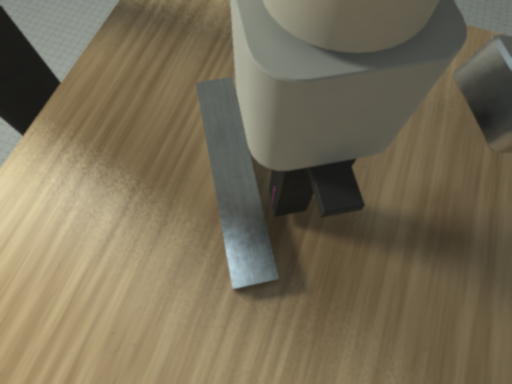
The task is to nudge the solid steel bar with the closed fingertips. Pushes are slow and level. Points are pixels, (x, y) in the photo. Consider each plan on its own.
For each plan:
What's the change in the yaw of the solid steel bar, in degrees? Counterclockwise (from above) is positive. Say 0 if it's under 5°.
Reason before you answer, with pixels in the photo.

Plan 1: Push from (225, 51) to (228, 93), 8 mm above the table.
Center of mass: (232, 173)
The line of the push goes through the center of mass.
That leaves almost no lever to turn it.
Answer: 0

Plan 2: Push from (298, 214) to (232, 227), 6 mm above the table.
Center of mass: (232, 173)
Looking along the push, its line passes 40 mm left of the center of mass.
Pushing on the left turns it clockwise.
Answer: -22
